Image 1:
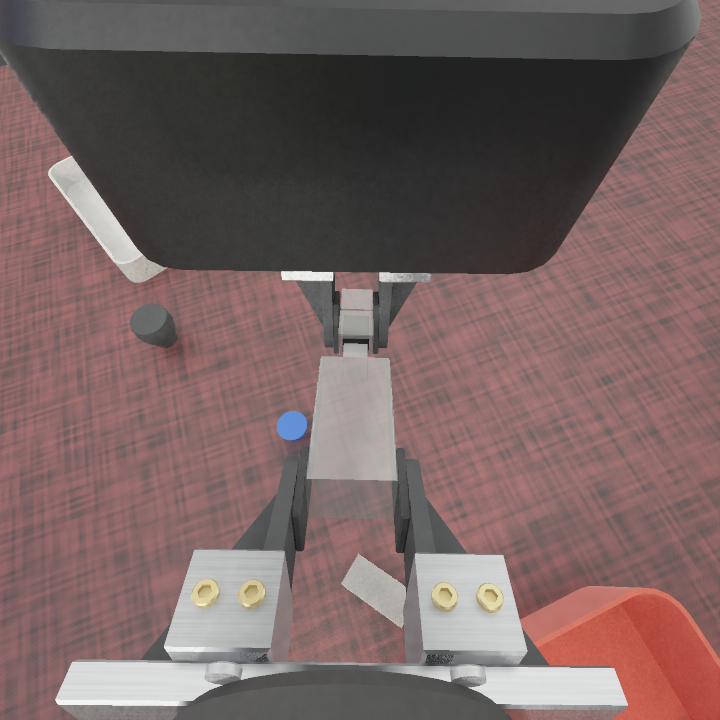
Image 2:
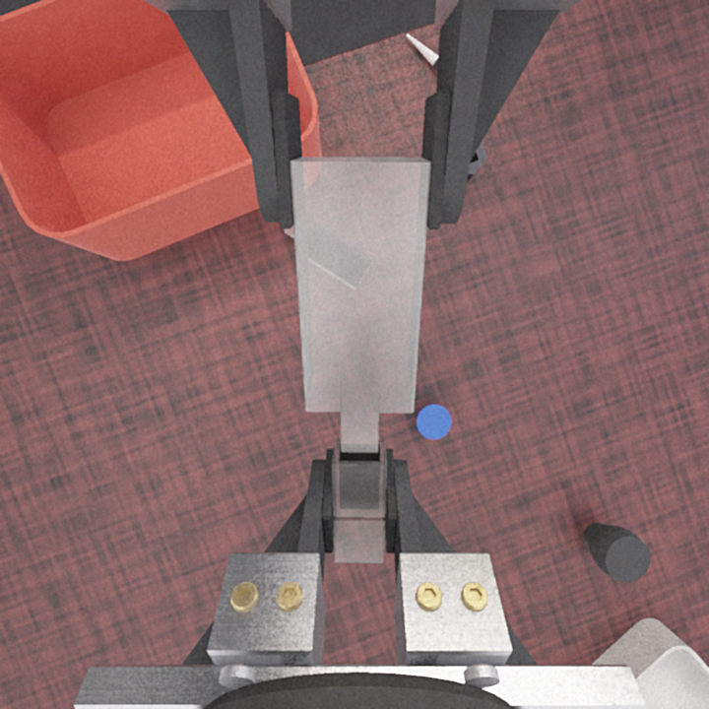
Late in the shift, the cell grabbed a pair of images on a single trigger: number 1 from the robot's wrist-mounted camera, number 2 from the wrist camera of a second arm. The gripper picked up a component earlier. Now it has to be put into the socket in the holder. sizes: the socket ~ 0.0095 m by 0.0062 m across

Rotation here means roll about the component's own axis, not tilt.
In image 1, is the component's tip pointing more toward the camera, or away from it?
away
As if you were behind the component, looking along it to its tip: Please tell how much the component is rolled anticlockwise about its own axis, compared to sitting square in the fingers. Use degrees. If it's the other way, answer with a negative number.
0
